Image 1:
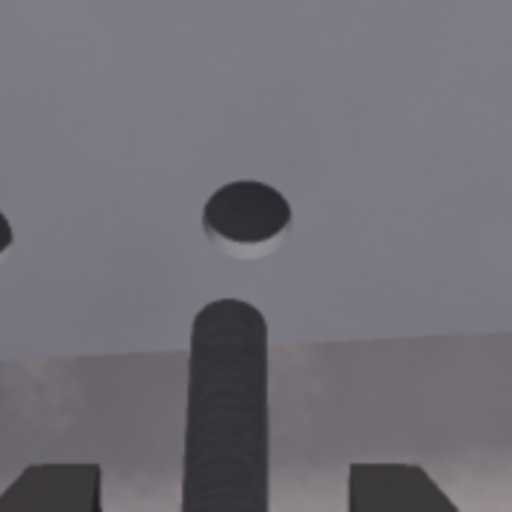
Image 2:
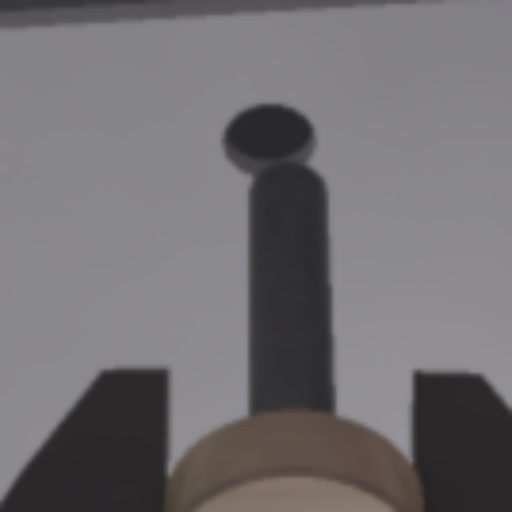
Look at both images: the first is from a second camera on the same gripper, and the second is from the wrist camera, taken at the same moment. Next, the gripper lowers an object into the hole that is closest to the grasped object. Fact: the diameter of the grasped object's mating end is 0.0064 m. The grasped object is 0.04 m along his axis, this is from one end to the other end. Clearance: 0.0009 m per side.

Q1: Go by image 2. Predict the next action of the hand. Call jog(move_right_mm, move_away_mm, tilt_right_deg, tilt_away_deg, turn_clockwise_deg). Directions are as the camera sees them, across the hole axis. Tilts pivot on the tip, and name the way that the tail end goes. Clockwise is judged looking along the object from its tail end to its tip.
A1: jog(-1.4, 3.6, 1, 0, 0)
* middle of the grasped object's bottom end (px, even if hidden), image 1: (229, 325)
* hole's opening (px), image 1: (247, 220)
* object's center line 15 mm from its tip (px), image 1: (226, 444)
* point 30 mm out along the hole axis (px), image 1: (239, 441)
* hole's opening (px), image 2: (269, 141)
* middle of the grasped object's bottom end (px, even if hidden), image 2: (288, 187)
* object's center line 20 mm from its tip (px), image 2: (291, 357)
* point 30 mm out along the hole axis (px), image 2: (276, 387)
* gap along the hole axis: 10.7 mm
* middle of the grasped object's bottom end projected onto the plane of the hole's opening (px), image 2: (285, 107)
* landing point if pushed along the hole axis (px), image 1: (233, 254)
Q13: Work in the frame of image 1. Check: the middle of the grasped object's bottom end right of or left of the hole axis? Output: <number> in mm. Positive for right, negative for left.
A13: -1.1
